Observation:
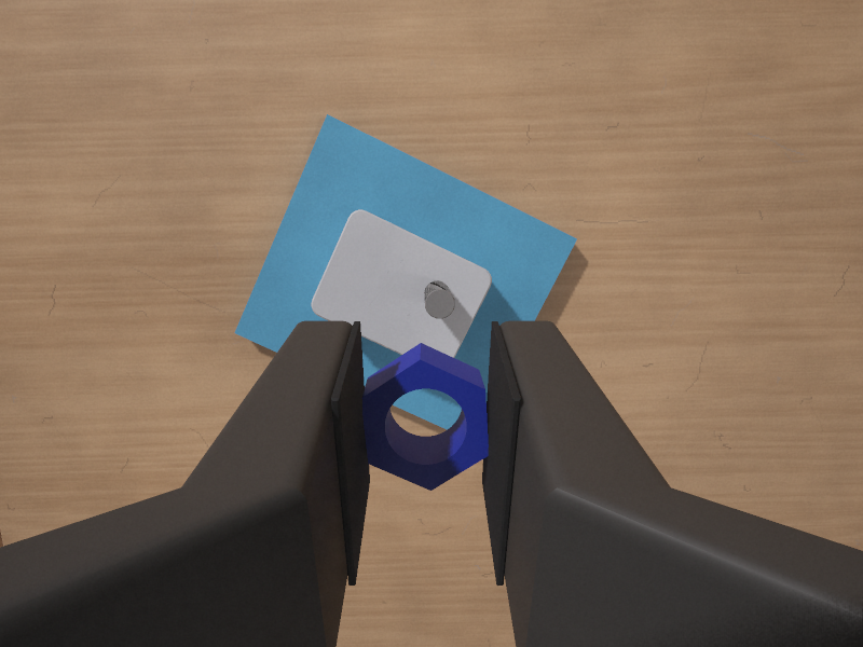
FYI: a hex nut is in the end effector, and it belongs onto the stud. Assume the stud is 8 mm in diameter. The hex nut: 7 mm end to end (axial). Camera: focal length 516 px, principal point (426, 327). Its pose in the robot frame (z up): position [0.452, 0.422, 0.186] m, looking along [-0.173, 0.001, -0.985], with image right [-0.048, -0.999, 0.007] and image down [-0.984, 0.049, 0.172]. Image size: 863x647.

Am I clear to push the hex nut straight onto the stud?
No. Tilt the hex nut's tail end 4° up in the image, pivoting on its leading end. Move the hex nut 4.1 mm right and 2.2 mm up in the image. Then push it straight on.
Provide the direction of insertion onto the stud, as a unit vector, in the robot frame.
[0.00, 0.00, -1.00]
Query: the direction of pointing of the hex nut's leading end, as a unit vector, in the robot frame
[0.06, -0.01, -1.00]
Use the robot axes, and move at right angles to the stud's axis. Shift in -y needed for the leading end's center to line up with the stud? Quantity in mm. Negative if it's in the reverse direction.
4.2
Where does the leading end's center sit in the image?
(425, 402)
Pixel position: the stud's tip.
(440, 304)
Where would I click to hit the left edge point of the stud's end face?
(425, 304)
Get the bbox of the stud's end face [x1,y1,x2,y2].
[425, 289, 454, 318]
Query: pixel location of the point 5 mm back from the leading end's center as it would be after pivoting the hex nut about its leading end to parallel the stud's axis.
(426, 417)
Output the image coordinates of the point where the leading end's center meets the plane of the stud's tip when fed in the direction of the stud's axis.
(423, 312)
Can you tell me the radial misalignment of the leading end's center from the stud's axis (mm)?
4.7 mm
